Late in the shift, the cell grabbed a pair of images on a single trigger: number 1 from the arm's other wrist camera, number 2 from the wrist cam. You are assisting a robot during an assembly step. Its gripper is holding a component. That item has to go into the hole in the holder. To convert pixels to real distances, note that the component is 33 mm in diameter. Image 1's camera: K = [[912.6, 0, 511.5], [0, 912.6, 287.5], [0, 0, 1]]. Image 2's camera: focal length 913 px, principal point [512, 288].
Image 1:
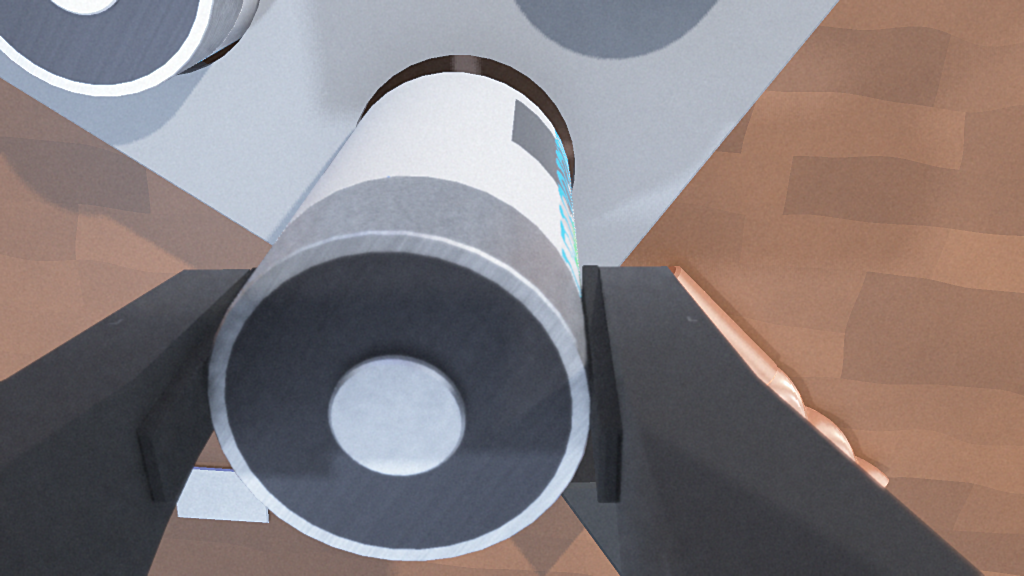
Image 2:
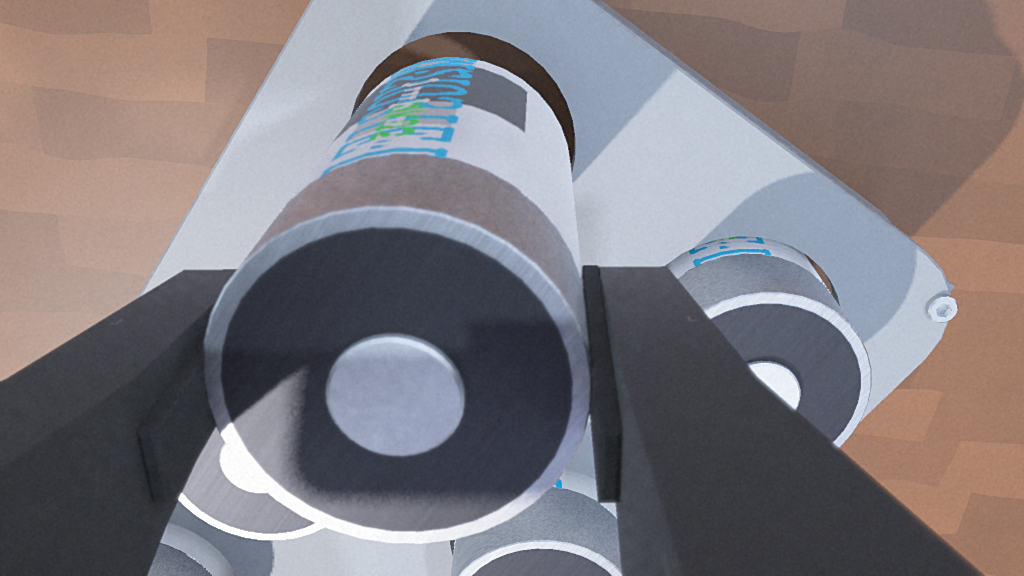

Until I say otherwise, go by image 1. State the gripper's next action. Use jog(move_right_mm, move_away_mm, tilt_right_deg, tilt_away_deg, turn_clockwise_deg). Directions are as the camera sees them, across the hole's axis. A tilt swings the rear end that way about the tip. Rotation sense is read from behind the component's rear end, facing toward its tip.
jog(0.2, 0.6, 0, 0, 0)
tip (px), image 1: [457, 185]
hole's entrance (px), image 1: [462, 169]
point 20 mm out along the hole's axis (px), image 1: [451, 212]
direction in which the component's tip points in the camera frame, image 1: [0.03, -0.42, 0.91]
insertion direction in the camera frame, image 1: [0.03, -0.42, 0.91]
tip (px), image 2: [456, 172]
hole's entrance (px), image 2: [461, 148]
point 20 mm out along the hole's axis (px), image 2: [450, 190]
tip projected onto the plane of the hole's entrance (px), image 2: [462, 152]
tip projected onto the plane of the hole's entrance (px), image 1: [462, 165]
